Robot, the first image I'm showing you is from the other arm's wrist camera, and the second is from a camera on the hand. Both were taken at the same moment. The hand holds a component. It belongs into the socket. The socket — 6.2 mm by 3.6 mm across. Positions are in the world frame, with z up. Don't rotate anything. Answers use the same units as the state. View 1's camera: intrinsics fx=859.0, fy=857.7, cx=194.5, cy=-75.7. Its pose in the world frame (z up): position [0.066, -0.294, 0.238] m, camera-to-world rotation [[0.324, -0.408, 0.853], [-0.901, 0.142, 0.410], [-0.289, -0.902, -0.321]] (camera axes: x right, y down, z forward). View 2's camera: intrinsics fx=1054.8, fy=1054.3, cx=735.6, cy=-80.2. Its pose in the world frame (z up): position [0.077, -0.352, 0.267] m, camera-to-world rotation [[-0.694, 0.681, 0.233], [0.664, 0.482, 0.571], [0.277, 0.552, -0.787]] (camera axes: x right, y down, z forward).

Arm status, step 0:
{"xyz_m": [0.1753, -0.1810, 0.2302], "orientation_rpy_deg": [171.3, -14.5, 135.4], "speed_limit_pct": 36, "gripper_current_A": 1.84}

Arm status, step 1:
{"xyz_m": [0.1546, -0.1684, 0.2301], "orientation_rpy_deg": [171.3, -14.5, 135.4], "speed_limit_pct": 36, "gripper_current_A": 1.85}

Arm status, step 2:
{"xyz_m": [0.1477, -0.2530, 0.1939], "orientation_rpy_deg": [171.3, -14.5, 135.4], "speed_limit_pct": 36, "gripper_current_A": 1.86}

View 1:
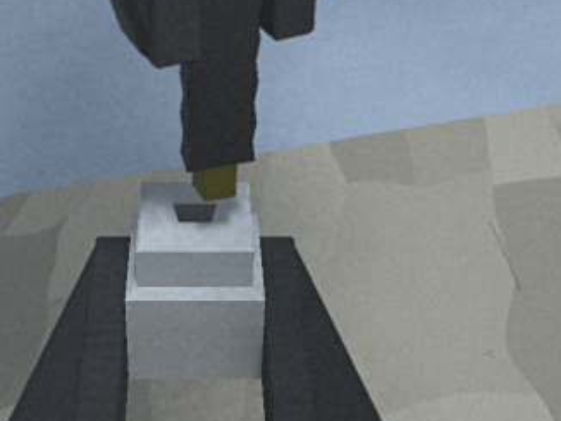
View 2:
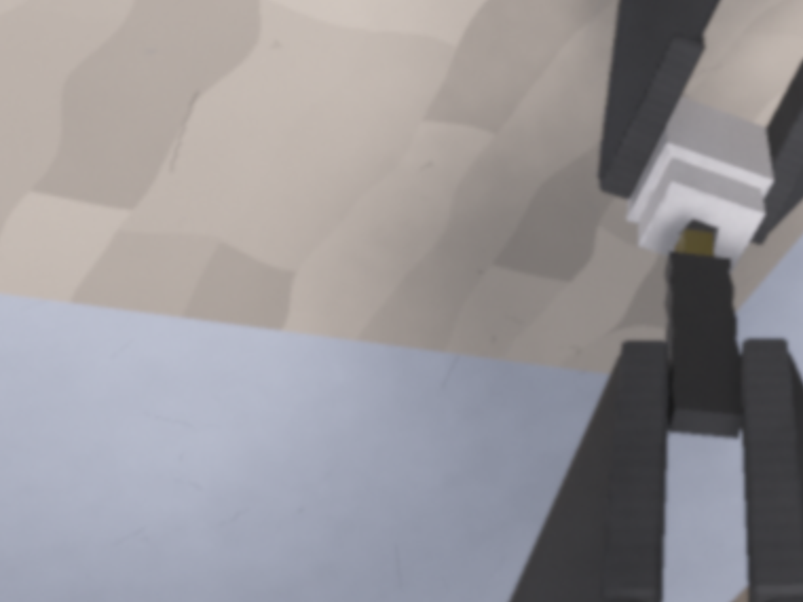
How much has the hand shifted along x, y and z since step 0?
[-0.0276, -0.0720, -0.0363]
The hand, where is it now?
[0.1477, -0.2530, 0.1939]
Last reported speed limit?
36%
